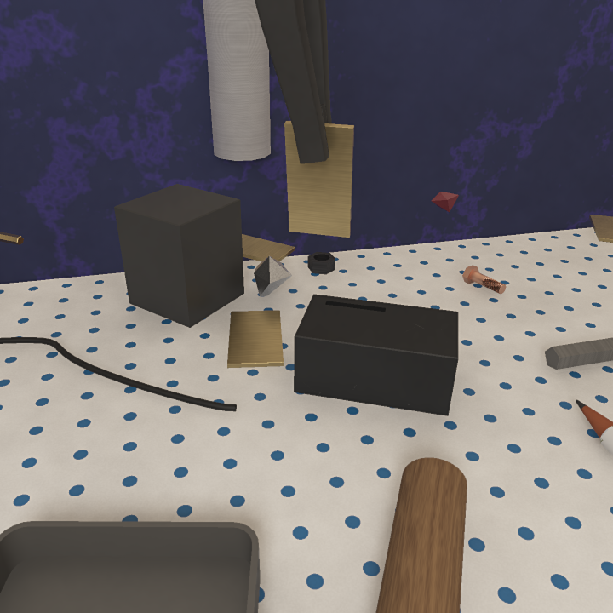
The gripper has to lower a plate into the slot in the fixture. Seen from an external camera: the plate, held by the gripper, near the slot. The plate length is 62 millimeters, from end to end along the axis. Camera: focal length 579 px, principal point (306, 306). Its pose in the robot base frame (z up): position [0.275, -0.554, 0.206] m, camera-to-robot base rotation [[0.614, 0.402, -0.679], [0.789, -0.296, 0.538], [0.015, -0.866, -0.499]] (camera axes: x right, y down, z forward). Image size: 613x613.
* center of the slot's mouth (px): (355, 306)

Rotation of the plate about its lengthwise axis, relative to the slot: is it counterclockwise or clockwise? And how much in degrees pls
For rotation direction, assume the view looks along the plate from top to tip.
1° counterclockwise

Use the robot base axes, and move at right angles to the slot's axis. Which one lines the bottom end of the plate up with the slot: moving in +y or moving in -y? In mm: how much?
14.8 mm +y
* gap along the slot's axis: 43.7 mm
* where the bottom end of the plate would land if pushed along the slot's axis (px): (317, 302)

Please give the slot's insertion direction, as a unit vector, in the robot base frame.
[0.00, 0.00, -1.00]

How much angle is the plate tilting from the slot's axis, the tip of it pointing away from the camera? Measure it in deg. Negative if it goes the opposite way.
10

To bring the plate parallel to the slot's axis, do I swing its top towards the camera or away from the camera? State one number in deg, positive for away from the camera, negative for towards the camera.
10

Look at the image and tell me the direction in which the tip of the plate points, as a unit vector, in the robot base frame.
[-0.12, 0.14, -0.98]

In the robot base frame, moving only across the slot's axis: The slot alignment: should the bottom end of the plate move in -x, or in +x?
+x
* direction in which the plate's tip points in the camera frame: [0.02, 0.76, 0.65]
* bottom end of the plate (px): (319, 233)

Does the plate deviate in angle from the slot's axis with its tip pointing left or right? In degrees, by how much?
1° right

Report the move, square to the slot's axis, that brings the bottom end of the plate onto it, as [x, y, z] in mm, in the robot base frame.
[16.6, 14.8, 0.0]
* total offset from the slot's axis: 22.2 mm
